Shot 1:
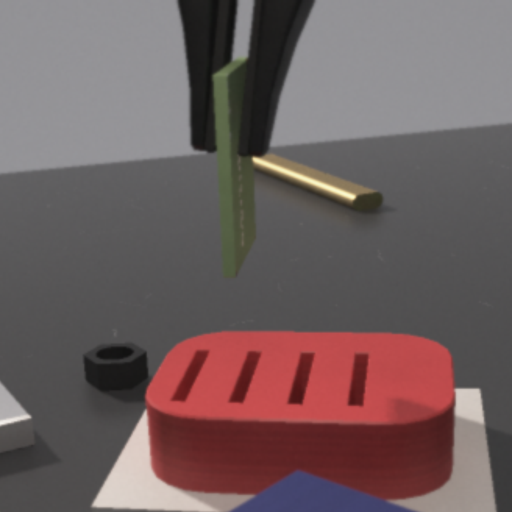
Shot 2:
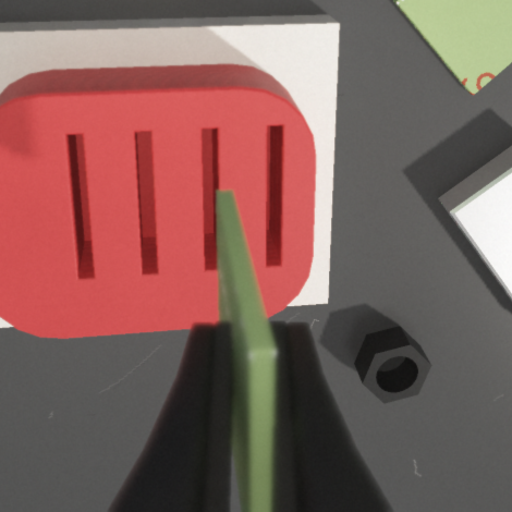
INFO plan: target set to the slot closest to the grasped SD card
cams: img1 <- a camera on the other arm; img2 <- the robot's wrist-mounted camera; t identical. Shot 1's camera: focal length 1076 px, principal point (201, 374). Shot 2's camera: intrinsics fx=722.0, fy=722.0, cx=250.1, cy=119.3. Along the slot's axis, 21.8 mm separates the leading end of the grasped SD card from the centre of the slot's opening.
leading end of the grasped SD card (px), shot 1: (240, 257)
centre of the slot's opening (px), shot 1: (246, 375)
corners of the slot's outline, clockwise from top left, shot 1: (248, 350), (262, 350), (243, 402), (228, 402)
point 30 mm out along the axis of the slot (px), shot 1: (239, 210)
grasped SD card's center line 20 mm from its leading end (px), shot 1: (235, 140)
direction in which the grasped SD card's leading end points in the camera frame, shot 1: [0.05, 0.93, 0.38]
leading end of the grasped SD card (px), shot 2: (225, 274)
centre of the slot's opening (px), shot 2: (210, 202)
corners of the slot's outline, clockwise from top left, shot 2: (201, 128), (218, 128), (220, 270), (204, 271)
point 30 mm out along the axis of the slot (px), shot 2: (230, 311)
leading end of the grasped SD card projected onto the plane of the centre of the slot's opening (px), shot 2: (212, 201)
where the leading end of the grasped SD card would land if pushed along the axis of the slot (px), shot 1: (245, 375)
